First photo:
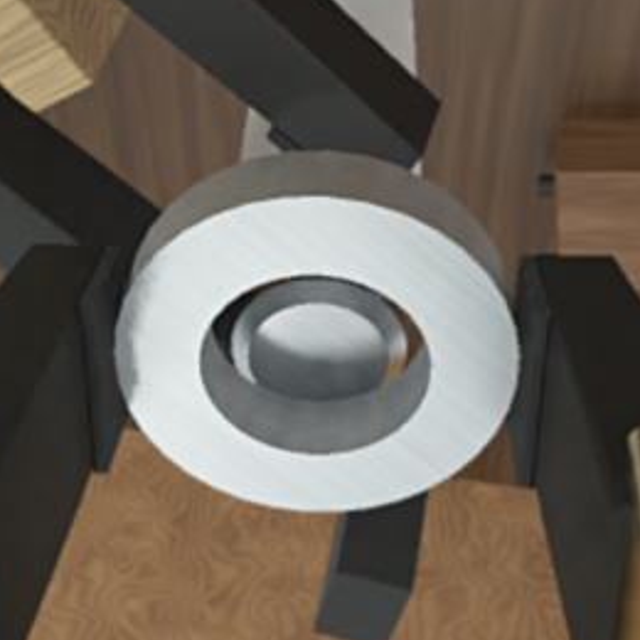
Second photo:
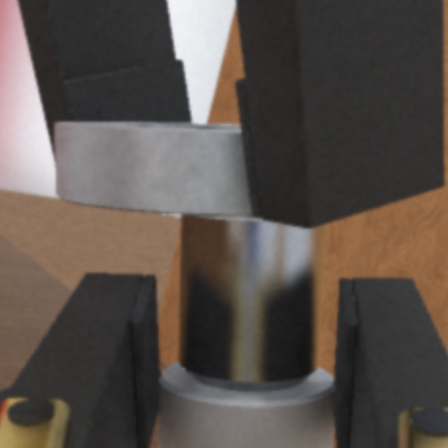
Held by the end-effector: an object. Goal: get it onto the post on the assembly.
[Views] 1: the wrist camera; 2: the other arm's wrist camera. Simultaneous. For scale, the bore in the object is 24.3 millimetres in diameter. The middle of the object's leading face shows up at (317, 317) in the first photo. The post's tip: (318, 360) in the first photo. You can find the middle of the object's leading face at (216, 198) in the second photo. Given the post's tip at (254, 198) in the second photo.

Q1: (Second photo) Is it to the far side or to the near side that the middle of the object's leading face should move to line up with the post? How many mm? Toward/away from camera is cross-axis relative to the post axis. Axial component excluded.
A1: far side, 3.6 mm

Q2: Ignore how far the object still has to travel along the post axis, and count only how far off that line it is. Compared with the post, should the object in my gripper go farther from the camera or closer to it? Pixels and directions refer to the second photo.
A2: It should go farther from the camera.

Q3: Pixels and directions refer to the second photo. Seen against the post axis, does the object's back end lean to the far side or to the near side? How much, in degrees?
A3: 0°
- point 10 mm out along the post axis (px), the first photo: (314, 419)
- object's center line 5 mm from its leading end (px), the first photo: (316, 345)
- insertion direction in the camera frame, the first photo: [0.07, -0.62, 0.78]
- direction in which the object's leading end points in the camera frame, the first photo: [0.07, -0.62, 0.78]
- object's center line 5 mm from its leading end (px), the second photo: (217, 159)
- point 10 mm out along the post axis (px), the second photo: (257, 122)
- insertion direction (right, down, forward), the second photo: [-0.03, 0.96, 0.27]
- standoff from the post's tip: 0.2 mm
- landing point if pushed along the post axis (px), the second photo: (216, 199)
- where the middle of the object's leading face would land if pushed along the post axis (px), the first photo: (317, 316)
